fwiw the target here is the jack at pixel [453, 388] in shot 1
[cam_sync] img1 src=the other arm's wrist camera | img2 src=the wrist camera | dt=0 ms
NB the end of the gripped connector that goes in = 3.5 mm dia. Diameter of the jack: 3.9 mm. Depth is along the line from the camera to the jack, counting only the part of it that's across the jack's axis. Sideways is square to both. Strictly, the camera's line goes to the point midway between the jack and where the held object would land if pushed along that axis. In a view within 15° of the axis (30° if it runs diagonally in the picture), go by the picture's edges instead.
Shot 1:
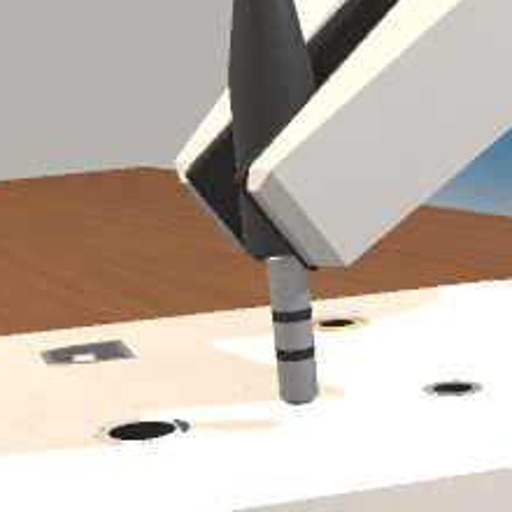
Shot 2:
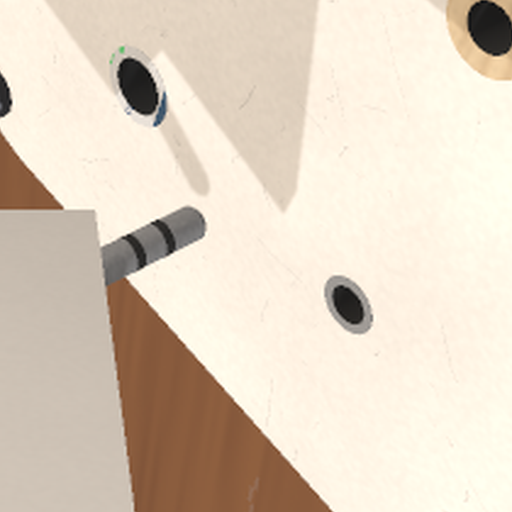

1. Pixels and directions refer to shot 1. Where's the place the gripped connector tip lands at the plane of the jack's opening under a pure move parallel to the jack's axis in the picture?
(301, 424)
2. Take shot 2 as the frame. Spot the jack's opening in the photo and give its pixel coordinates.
(348, 304)
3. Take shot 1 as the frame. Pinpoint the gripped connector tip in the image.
(299, 400)
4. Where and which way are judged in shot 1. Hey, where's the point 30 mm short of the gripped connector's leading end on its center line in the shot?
(268, 62)
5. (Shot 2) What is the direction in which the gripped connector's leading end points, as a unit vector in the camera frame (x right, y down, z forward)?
[0.81, -0.35, 0.46]
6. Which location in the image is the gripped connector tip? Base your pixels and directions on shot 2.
(197, 220)
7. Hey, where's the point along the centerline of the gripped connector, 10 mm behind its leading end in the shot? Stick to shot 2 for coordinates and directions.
(115, 260)
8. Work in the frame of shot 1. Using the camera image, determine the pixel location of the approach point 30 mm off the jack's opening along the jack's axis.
(441, 74)
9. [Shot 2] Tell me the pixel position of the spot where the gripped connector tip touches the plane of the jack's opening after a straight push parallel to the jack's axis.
(214, 211)
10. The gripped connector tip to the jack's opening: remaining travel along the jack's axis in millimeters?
2.2 mm
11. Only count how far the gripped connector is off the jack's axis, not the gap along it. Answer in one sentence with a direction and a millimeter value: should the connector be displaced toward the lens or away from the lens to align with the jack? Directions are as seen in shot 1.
It should be displaced 10.3 mm away from the lens.
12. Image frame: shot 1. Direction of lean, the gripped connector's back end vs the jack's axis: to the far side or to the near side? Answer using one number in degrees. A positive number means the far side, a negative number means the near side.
-2
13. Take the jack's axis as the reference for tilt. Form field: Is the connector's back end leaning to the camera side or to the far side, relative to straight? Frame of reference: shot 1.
The back end leans 2° to the camera side.
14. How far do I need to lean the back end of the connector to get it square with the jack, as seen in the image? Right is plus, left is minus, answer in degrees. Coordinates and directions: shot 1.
2°
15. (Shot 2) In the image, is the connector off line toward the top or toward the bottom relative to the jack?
Toward the top
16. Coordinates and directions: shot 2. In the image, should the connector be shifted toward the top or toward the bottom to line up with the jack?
Toward the bottom
